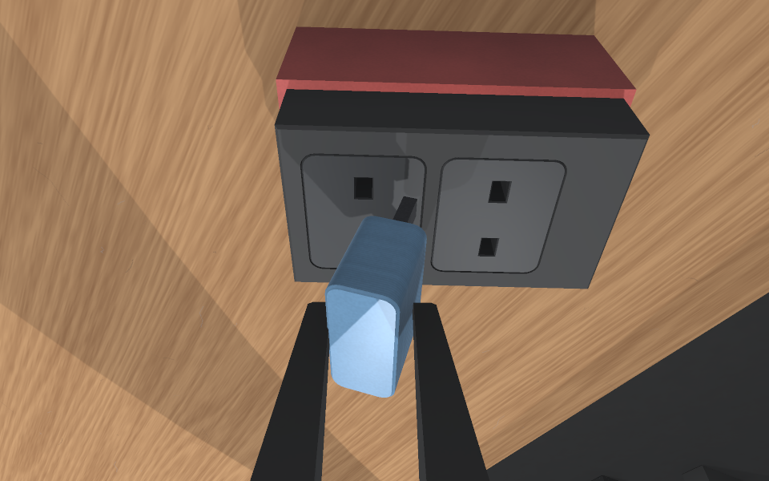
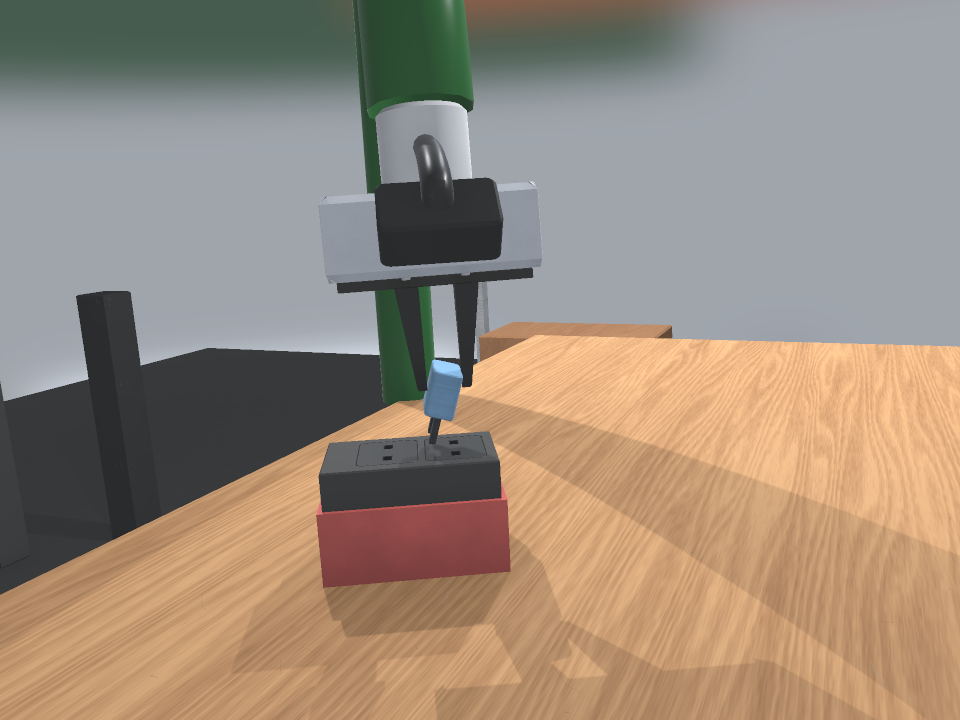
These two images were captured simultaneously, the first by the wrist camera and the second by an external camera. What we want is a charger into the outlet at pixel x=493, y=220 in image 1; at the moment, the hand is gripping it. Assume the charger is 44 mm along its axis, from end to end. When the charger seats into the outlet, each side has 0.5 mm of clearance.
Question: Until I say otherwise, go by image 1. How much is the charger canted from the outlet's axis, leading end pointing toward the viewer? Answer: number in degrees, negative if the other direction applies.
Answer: -3

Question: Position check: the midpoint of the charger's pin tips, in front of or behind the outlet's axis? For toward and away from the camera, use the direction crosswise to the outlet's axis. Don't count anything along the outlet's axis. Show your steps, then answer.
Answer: Image 1: leading end at (408, 234), outlet at (493, 220)
Image 2: leading end at (431, 437), outlet at (387, 452)
Let g be the gap along the axis, d the offset away from image 1's camera, and s the offset to the right in image 1
s ≈ -26.2 mm
In image 1 it looks -1.7 mm out along the axis: 0.65 g + 0.76 d + 0.09 s = -1.7
In image 2 it looks 6.6 mm out along the axis: 0.95 g + 0.3 d - 0.05 s = 6.6
Solving: g = 7.3 mm, d = -5.3 mm
=> In front

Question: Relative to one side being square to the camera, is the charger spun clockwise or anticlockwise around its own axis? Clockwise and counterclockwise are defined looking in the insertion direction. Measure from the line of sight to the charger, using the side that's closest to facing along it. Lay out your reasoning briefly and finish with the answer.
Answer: Across its leading end, its midline runs from (401, 233) to (414, 235)
Square to the camera, that would run from (402, 232) to (414, 237)
So it's rolled about 14° anticlockwise
=> Anticlockwise

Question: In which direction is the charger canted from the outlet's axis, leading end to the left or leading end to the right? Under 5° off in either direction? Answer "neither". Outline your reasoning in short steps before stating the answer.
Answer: Leading end at (408, 234)
30 mm back along its center line: (378, 306)
If it were straight, that would be at (410, 310)
The difference has a component of 31.5 px to the left
At about 3.86 px/mm, that's 31.5 / 3.86 = 8.2 mm
Its back end leans asin(8.2 / 30) = 16° that way, so its leading end points to the right
=> Right
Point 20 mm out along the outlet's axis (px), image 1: (504, 265)
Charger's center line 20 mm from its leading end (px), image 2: (438, 406)
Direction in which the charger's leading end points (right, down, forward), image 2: [-0.23, 0.96, 0.17]
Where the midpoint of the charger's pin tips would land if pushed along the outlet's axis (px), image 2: (432, 449)
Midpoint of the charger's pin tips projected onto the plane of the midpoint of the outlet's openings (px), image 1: (407, 219)

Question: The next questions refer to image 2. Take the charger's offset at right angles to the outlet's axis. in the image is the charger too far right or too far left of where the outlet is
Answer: too far right

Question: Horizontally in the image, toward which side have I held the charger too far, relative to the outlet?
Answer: The right.
